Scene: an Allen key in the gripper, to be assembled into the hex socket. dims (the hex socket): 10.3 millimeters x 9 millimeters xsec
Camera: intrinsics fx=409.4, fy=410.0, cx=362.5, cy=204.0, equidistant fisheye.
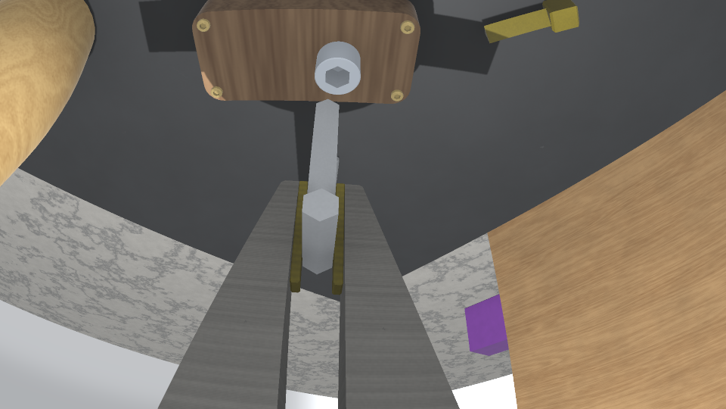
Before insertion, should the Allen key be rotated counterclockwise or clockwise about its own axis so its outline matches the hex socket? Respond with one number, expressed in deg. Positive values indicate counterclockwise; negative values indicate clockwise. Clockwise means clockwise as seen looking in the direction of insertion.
3.1

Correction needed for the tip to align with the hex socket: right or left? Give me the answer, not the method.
right

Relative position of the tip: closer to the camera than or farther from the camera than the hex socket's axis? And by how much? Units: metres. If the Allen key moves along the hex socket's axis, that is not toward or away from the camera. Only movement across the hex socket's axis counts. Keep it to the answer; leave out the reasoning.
farther, 0.0046 m

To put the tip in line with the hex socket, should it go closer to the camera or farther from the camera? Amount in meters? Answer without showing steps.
closer, 0.0046 m

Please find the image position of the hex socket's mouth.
[337, 77]

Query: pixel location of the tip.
[327, 108]

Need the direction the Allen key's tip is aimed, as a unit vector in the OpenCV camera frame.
[-0.01, -0.80, 0.60]

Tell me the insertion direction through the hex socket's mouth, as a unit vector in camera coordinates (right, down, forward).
[-0.01, -0.80, 0.60]

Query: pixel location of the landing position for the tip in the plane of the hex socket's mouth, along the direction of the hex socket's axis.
[329, 86]

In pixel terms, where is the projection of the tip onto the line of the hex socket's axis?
[336, 98]

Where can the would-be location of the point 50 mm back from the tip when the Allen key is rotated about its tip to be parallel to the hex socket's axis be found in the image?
[319, 222]
